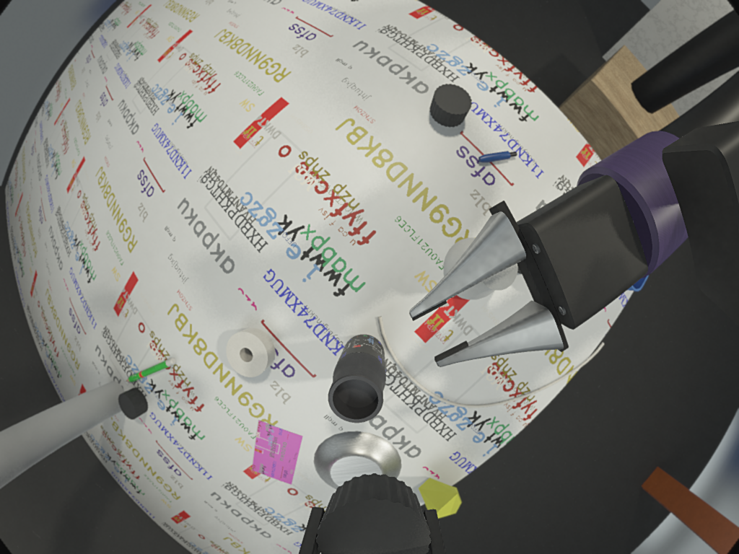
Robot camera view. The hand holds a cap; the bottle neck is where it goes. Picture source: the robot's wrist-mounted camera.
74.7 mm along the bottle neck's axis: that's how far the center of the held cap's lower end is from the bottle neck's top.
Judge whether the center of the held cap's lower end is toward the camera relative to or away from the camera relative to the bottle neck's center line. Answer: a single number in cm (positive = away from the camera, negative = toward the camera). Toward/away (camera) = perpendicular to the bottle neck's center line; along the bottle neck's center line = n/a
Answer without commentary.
2.12
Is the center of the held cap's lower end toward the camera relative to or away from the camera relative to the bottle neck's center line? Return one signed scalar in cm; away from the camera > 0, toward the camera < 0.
2.12
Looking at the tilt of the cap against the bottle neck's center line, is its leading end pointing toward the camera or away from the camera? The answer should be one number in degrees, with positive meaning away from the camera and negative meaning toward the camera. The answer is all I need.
22
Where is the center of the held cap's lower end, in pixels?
x=374, y=512
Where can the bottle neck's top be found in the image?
x=355, y=400
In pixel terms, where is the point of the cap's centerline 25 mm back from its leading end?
x=373, y=539
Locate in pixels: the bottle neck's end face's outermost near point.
x=357, y=375
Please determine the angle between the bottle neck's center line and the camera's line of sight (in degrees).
27 degrees
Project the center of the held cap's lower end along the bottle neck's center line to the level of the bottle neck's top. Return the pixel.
x=376, y=429
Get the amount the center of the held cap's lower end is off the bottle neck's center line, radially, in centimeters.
2.61 cm
